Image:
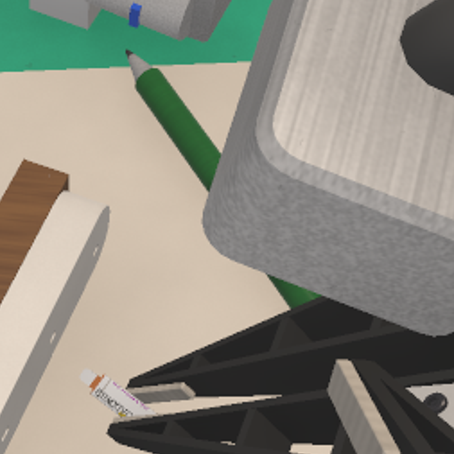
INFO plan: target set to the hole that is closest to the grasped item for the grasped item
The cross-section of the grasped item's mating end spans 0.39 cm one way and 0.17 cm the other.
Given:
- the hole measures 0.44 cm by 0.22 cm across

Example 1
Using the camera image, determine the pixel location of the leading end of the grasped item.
(82, 372)
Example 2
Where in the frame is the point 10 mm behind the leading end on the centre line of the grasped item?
(109, 393)
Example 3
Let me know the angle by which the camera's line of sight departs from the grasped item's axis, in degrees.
76°
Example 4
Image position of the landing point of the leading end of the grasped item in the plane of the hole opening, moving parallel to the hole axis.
(42, 357)
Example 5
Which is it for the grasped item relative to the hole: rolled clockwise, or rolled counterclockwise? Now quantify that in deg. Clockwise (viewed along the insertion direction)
Can't tell exactly from this view: probably between 15° counterclockwise and 76° counterclockwise. I'd look again from closer, or from another side.
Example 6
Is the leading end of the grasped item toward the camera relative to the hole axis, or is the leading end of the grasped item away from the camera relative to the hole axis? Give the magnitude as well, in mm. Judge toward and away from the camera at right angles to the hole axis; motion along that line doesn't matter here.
Can't tell exactly from this view: somewhere between 10 mm toward and 2 mm away. I'd look again from closer, or from another side.
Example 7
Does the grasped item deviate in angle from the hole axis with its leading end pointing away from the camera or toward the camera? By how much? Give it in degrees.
Hard to tell from this view: probably between 16° toward and 16° away. I'd look again from closer, or from another side.
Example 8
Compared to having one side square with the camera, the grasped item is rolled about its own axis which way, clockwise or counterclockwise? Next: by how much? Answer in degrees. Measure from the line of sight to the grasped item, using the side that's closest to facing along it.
Hard to tell from this view: somewhere between 36° clockwise and 26° counterclockwise. A closer look or another angle would help.
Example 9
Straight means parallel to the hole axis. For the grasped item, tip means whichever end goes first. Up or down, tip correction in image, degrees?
Down 16°
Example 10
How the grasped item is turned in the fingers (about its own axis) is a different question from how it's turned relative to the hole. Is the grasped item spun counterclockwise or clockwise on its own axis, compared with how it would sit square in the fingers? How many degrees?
Unclear from this view: somewhere between 21° clockwise and 40° counterclockwise. I'd look again from closer, or from another side.
